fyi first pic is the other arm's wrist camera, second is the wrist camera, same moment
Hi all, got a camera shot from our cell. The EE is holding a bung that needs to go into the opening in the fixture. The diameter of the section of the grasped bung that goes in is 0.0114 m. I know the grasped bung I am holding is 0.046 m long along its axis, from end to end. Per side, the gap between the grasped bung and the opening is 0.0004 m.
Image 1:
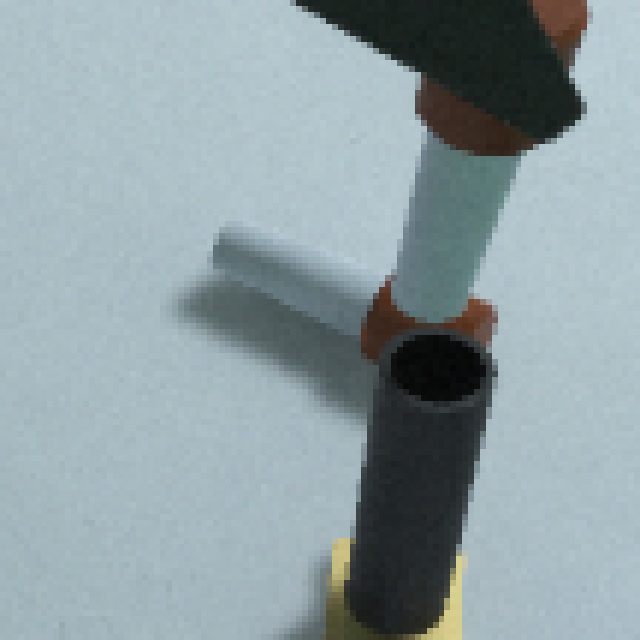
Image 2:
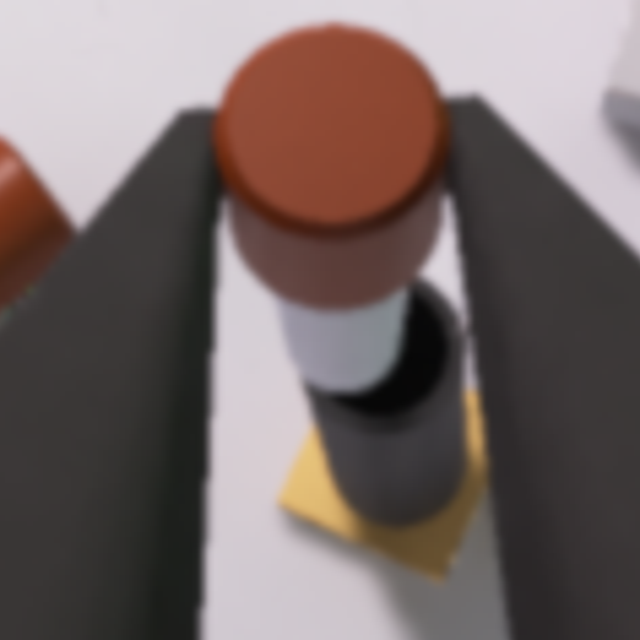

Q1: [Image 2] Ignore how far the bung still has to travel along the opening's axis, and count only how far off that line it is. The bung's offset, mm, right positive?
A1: -3 mm
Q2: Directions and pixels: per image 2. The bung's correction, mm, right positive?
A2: 3 mm
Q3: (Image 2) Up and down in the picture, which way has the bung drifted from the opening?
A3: Down
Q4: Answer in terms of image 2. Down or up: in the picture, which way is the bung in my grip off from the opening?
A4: down
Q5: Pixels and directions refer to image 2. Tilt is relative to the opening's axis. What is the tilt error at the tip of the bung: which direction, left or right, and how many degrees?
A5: Left, 2.0°
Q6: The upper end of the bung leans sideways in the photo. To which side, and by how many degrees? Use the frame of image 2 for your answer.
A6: Right, 2.0°
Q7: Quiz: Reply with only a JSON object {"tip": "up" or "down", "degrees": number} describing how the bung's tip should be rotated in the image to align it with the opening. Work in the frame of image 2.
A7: {"tip": "up", "degrees": 4.4}
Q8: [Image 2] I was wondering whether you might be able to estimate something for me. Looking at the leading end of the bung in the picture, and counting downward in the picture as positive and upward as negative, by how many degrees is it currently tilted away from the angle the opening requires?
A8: +4.4°
